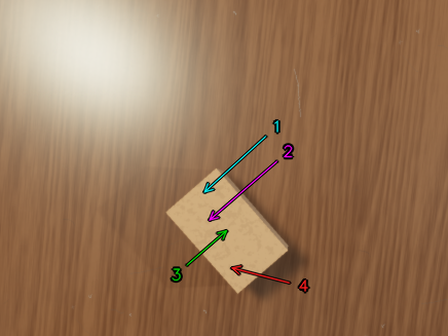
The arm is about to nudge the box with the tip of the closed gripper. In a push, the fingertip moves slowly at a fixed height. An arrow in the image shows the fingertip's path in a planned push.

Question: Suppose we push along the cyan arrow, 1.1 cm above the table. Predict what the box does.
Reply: It slides, and turns counterclockwise by about 25° (seen from above).
